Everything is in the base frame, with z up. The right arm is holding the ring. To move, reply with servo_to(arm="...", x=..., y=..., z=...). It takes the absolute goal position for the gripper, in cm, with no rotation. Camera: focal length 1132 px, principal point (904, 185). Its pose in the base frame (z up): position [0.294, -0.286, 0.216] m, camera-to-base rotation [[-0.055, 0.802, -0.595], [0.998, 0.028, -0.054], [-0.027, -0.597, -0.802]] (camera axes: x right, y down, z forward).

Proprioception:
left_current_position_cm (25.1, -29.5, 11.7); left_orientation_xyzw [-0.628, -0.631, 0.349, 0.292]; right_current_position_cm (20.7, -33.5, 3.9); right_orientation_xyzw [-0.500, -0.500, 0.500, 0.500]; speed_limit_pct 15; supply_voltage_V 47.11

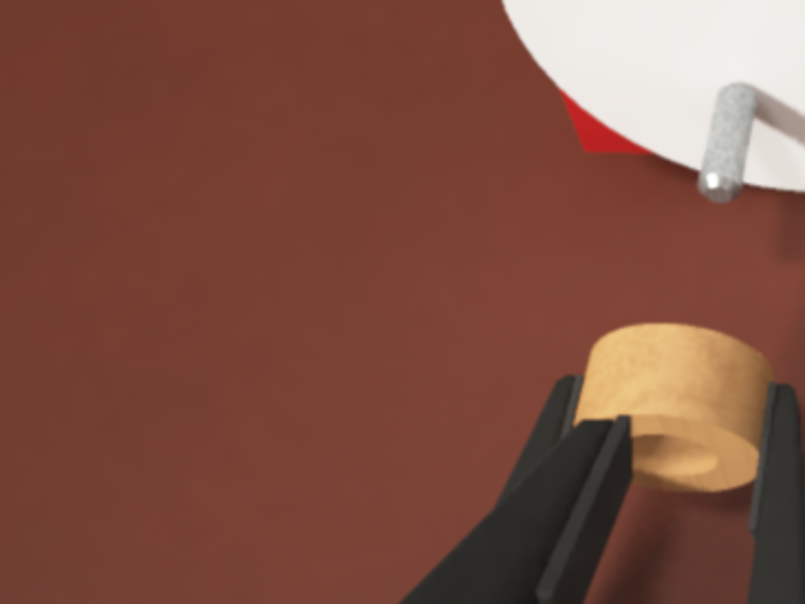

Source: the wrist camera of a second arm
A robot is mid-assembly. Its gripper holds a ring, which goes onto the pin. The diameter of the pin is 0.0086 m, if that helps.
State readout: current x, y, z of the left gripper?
(25.1, -29.5, 11.7)
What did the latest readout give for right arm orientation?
[-0.500, -0.500, 0.500, 0.500]
